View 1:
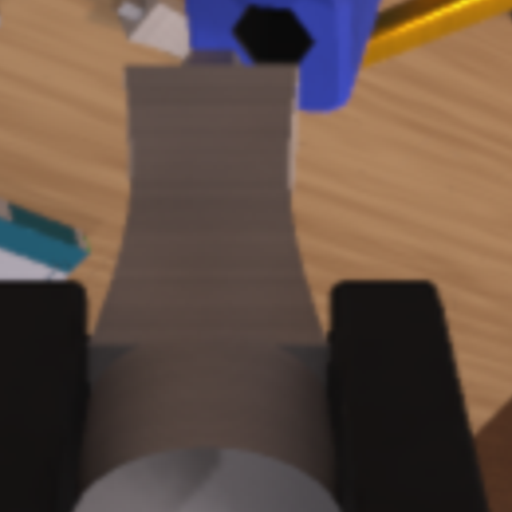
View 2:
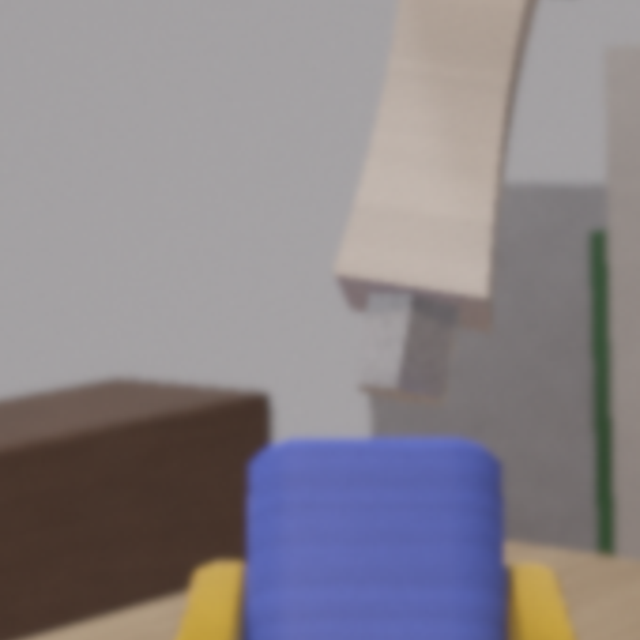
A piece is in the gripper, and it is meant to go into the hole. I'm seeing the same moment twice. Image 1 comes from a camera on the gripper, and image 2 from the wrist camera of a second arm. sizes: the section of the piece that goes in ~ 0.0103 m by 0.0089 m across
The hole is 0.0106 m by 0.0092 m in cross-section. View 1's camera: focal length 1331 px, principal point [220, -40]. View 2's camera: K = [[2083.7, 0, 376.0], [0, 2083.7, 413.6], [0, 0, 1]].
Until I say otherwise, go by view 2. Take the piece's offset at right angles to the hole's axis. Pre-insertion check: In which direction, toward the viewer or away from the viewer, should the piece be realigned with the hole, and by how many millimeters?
Toward the viewer, 5 mm
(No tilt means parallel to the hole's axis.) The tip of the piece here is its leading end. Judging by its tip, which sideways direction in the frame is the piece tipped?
Left
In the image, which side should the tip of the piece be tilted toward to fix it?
Right
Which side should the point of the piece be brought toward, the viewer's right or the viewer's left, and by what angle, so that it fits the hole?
The viewer's right, 10°
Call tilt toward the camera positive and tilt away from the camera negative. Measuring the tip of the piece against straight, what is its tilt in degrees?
-17°
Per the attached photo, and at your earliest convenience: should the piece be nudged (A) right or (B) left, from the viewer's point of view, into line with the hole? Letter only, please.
B
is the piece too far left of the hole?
no
